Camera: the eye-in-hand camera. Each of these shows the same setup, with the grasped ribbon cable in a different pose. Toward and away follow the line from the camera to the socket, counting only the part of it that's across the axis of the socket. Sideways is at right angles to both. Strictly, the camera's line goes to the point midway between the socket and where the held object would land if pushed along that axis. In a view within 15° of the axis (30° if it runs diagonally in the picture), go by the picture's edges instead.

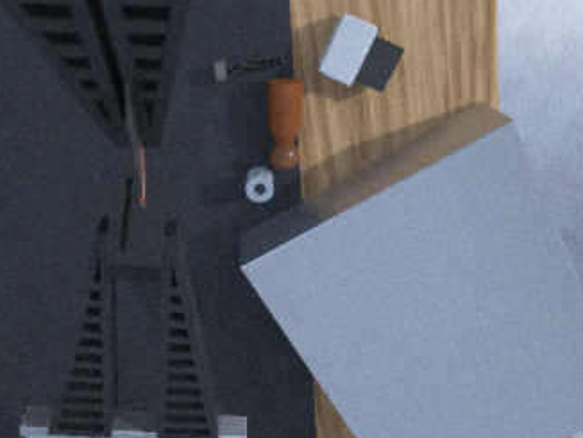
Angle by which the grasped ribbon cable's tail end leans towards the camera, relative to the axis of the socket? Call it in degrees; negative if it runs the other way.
9.9

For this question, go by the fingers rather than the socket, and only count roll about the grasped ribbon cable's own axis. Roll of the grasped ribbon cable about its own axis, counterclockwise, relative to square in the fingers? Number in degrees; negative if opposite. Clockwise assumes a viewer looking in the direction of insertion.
4.9

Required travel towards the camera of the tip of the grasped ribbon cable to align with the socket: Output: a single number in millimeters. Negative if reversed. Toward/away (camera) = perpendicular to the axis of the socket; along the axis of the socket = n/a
1
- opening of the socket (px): [125, 212]

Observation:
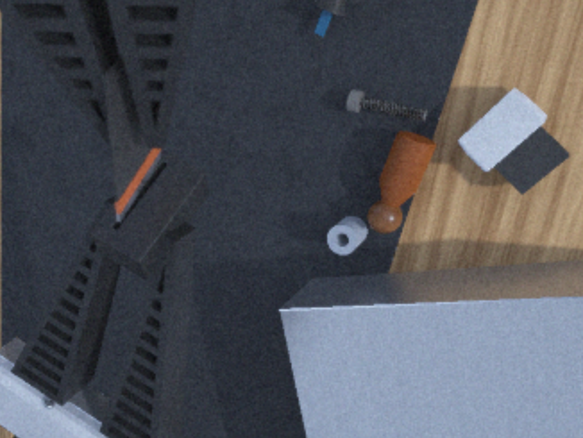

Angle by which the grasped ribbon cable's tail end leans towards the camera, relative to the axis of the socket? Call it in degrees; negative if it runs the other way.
-5.7

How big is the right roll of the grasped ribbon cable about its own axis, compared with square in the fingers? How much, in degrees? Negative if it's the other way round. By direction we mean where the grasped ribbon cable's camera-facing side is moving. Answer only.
-20.2

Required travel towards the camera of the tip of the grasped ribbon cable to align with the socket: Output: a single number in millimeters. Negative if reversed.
-4
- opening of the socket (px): [140, 194]

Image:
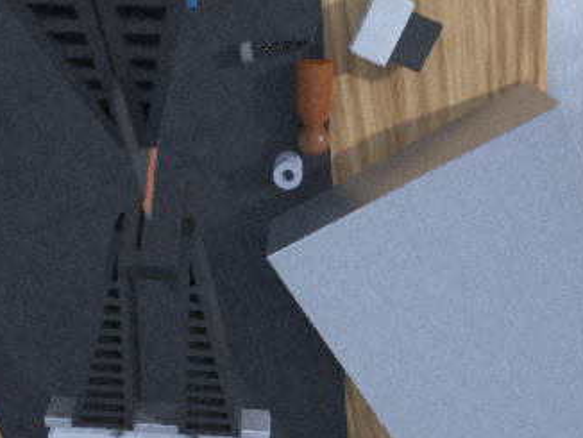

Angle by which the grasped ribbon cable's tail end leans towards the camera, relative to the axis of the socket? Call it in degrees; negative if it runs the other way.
-3.6

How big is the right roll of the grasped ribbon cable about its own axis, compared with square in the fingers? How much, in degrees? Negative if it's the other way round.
-0.5
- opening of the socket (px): [141, 210]

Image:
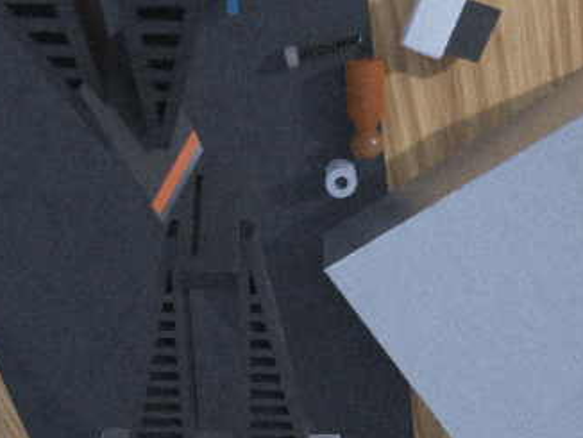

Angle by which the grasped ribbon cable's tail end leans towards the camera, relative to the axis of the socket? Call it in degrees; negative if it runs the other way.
-7.0

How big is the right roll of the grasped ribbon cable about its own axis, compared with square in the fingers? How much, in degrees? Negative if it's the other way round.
-22.7

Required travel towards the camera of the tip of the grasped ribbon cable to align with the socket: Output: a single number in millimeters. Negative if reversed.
6
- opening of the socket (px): [196, 213]

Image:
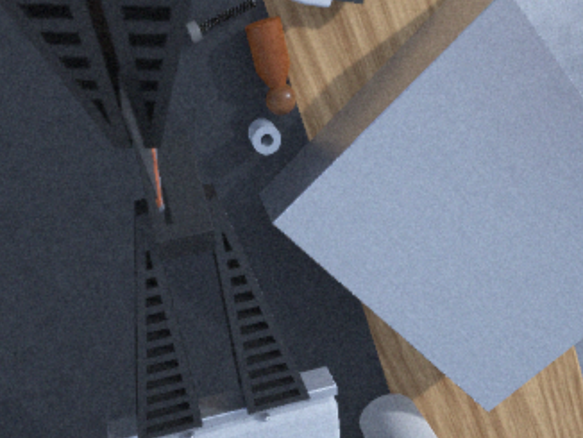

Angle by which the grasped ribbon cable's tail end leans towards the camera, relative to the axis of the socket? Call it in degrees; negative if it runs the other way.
5.3

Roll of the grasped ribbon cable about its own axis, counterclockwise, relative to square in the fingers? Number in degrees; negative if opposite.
10.5

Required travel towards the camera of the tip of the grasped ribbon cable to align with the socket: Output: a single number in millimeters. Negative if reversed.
-2
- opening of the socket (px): [160, 186]

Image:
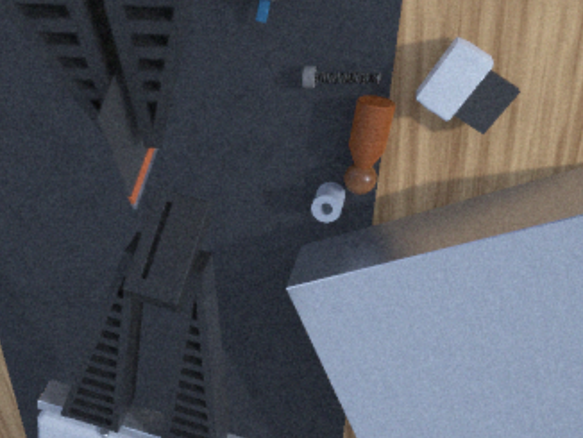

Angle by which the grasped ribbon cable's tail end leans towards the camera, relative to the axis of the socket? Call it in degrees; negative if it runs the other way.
0.5

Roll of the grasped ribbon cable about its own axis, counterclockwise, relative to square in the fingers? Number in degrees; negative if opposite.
-14.9

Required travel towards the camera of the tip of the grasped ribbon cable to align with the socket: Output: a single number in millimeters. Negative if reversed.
15
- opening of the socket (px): [156, 238]

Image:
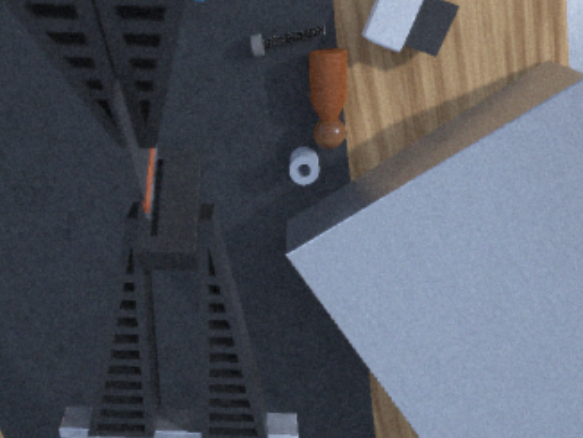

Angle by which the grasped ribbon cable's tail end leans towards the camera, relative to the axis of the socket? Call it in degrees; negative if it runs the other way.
0.0

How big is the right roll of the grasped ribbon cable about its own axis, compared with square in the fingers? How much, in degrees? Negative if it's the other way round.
0.0

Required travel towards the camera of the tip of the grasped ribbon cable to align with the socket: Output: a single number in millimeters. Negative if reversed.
0
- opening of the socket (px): [156, 195]

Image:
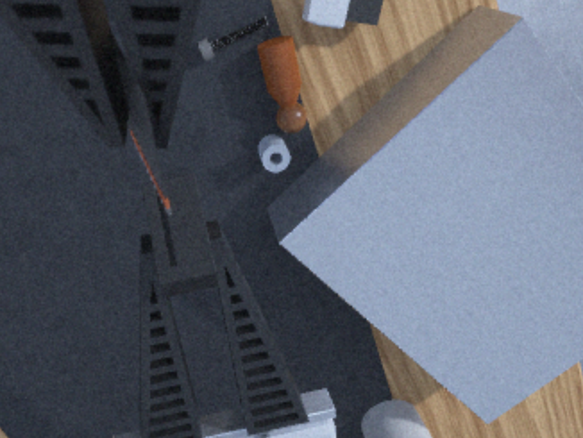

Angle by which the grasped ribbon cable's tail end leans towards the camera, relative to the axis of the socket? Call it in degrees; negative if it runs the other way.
-2.8

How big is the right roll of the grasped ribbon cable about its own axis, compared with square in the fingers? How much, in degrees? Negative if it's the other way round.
27.0

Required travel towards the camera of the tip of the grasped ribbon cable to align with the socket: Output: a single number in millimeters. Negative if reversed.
7
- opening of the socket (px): [165, 226]
